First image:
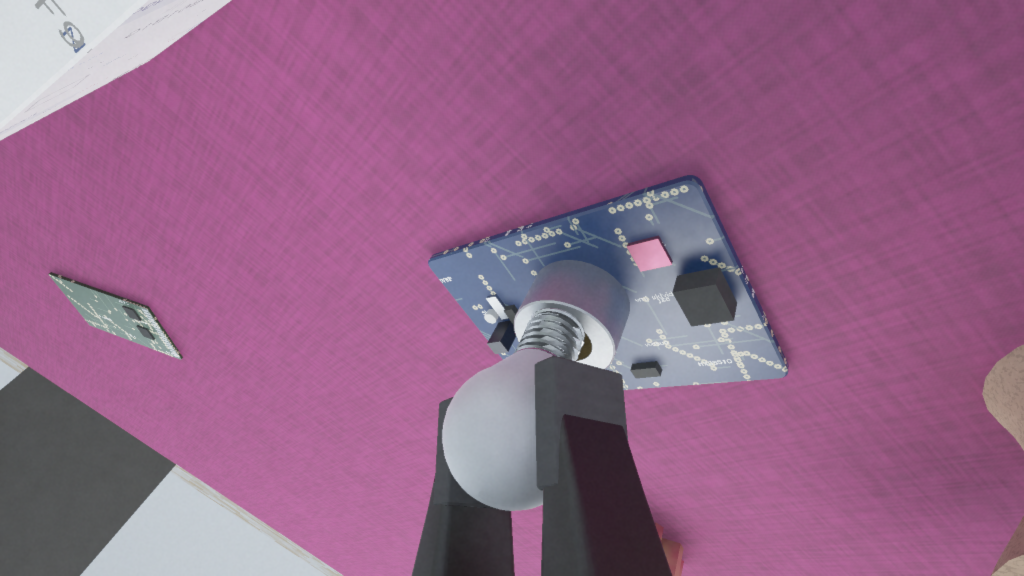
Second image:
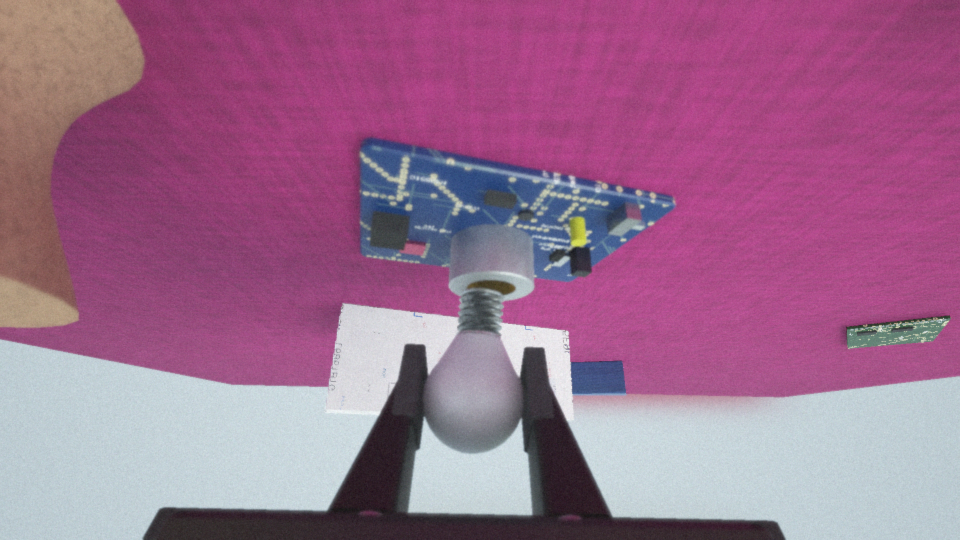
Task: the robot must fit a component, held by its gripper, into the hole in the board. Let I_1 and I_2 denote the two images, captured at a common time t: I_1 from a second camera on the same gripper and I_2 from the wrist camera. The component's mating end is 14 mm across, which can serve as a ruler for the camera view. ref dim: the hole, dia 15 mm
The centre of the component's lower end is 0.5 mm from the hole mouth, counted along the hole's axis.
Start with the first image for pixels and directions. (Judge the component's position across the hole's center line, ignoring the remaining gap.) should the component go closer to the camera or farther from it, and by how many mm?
farther from the camera, 4.3 mm
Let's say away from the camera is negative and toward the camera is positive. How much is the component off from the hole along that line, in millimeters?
+4.3 mm
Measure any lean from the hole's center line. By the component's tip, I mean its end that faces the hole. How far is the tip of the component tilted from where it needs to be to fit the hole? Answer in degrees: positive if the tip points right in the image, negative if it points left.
-2°
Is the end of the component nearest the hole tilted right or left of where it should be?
left
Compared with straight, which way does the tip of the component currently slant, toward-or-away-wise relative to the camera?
Away from the camera
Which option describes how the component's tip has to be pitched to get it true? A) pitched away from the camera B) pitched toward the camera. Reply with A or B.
B
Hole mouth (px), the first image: (562, 340)
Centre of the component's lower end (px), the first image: (557, 327)
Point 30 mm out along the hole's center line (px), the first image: (517, 444)
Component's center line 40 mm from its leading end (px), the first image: (498, 473)
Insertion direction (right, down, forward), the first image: [0.37, -0.67, 0.64]
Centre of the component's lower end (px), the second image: (482, 294)
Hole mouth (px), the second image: (491, 288)
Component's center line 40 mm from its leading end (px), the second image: (470, 432)
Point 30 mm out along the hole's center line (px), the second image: (490, 391)
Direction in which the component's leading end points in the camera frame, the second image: [0.08, -0.92, 0.38]
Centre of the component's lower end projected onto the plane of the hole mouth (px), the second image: (482, 292)
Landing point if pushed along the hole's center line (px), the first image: (558, 326)
